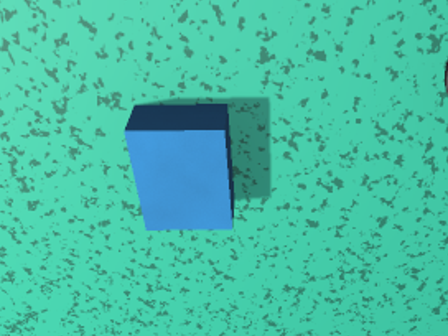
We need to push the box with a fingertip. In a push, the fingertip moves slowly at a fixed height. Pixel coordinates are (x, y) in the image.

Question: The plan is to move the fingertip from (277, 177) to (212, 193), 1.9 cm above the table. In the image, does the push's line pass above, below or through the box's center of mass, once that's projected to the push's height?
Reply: Below it

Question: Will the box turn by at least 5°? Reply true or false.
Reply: true
